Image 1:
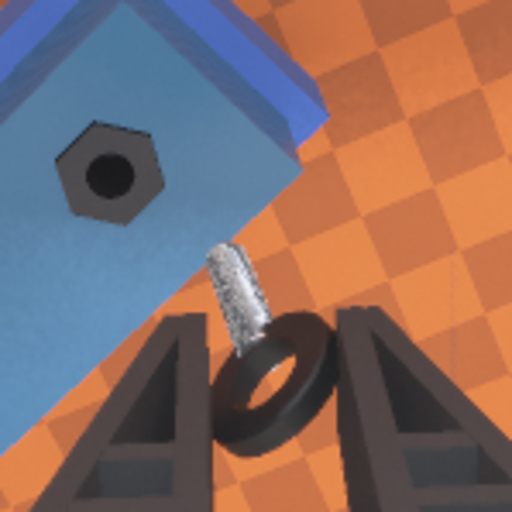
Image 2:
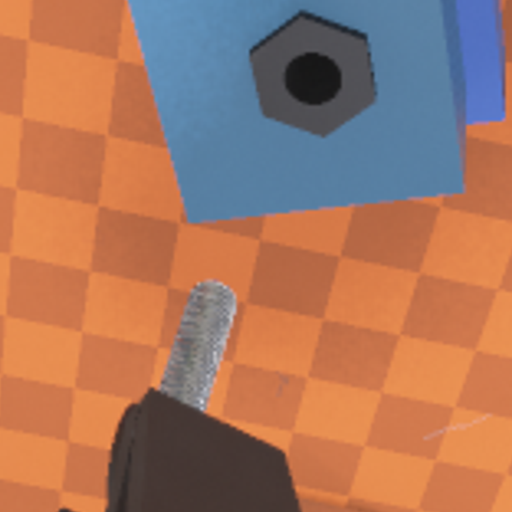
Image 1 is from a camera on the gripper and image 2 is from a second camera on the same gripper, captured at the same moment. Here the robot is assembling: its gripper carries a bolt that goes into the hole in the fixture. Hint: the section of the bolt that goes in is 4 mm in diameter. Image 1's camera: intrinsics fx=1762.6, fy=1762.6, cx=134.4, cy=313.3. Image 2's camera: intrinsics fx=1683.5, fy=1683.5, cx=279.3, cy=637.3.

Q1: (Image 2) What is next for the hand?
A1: Tilt the bolt's back end 5.5 degrees to the right and 3.1 degrees toward the viewer, pivoting on its tip. Shift the bolt 5.3 mm to the right and 8.7 mm toward the viewer. Then guide it straight in.
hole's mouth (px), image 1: (110, 176)
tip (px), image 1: (226, 260)
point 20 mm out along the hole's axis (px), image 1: (114, 256)
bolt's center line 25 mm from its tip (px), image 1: (280, 406)
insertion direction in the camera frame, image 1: [-0.03, -0.43, 0.90]
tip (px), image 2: (214, 298)
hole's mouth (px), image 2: (312, 79)
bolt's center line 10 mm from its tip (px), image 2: (186, 383)
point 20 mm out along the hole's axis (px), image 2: (294, 222)
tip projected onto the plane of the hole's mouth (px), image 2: (238, 156)
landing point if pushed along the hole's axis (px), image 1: (211, 181)

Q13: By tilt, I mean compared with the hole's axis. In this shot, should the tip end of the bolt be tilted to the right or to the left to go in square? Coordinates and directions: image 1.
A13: It should be tilted to the right.

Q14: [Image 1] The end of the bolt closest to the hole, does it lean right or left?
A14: It leans left.
